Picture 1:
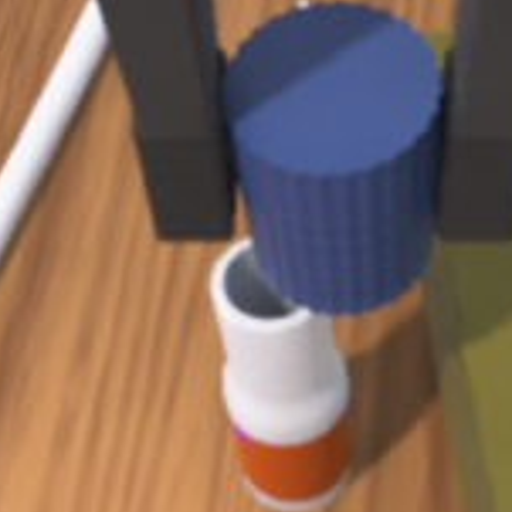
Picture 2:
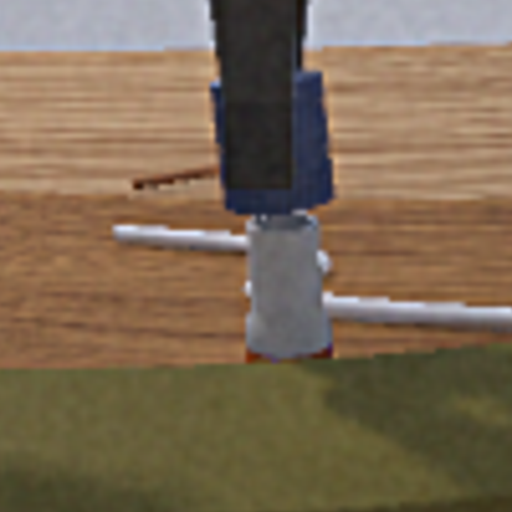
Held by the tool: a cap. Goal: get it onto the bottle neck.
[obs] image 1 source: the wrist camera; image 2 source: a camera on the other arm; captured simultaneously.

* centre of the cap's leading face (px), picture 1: [343, 238]
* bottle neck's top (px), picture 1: [270, 279]
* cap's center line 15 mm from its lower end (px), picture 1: [336, 154]
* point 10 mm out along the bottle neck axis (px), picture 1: [263, 227]
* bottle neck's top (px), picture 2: [282, 221]
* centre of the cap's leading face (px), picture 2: [279, 201]
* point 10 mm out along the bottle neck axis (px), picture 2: [280, 175]
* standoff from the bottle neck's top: 7.2 mm
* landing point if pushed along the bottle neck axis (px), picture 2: [281, 235]
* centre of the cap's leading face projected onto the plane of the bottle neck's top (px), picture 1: [344, 275]
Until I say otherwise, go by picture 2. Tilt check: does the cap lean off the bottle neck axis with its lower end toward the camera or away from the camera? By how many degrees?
2 degrees toward
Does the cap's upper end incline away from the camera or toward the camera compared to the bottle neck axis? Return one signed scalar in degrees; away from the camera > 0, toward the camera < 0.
2
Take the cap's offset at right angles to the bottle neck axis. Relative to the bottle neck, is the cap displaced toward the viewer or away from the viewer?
Toward the viewer
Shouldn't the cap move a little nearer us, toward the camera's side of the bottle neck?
No
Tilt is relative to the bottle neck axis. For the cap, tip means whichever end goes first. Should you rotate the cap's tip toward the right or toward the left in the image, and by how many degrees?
Toward the left, 3°
